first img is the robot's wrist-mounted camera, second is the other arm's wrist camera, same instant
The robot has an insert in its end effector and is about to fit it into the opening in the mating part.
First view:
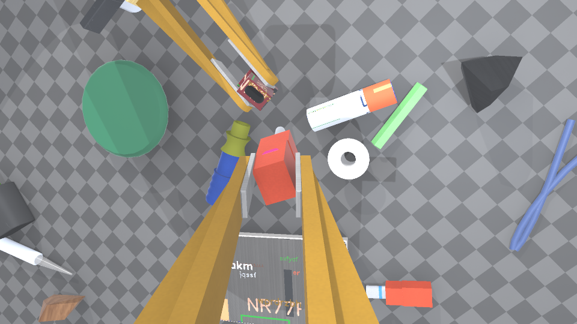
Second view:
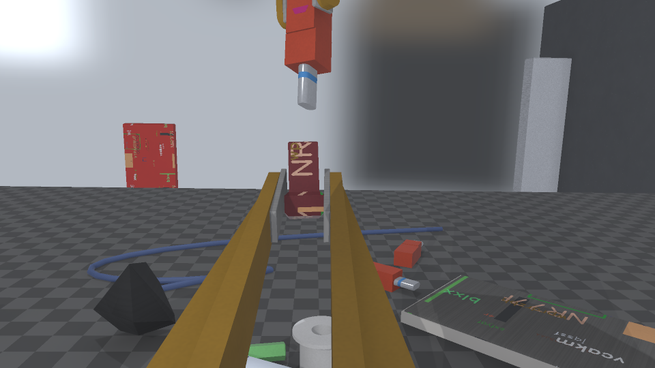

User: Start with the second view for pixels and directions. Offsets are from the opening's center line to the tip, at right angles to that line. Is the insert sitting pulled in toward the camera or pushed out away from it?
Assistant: Pushed out away from the camera, 21 mm.
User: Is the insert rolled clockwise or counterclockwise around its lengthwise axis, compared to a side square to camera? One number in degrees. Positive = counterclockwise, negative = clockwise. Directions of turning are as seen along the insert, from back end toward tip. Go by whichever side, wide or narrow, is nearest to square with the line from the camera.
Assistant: -29
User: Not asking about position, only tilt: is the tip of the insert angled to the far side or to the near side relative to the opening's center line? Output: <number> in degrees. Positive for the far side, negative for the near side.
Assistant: 0
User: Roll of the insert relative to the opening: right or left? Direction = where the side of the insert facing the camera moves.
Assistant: left
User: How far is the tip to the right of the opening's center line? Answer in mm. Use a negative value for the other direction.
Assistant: 2
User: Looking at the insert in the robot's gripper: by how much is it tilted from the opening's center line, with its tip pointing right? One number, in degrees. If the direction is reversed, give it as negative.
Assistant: -3
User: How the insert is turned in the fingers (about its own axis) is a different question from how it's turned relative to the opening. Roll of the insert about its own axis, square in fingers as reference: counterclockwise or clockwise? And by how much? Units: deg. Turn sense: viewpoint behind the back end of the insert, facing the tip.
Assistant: counterclockwise, 19°
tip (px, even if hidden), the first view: (282, 136)
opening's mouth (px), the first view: (254, 94)
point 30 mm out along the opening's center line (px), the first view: (248, 108)
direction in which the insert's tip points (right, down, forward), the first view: [0.04, -0.40, 0.91]
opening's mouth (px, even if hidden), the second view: (302, 146)
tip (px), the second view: (306, 106)
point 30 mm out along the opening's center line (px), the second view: (300, 61)
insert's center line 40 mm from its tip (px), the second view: (309, 10)
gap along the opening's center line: 20 mm
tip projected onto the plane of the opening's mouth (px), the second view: (308, 157)
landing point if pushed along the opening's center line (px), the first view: (283, 124)
